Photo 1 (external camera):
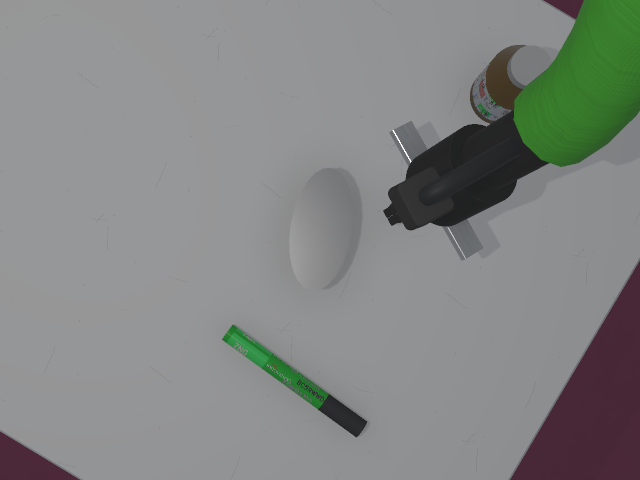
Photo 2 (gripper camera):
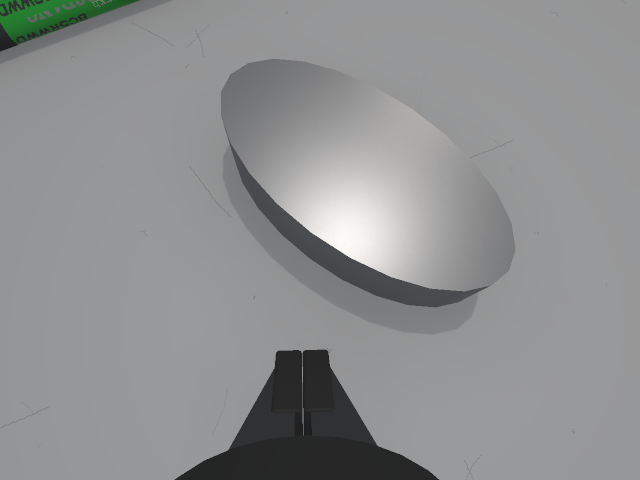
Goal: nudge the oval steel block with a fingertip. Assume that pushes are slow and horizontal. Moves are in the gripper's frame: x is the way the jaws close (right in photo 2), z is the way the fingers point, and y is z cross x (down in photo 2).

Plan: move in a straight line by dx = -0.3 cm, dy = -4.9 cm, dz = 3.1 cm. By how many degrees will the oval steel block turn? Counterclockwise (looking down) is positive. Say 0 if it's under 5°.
-25

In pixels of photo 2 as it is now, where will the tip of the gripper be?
[289, 194]

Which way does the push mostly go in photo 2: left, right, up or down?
up

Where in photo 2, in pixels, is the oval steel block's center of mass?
[357, 187]

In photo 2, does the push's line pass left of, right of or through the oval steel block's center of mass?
Left of it

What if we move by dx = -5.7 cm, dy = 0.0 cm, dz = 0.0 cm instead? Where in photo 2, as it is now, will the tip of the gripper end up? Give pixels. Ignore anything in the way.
[103, 385]

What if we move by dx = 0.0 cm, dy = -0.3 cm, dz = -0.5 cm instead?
[302, 381]

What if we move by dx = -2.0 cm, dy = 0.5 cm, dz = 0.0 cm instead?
[234, 399]

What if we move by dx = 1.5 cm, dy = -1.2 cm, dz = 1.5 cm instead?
[348, 321]
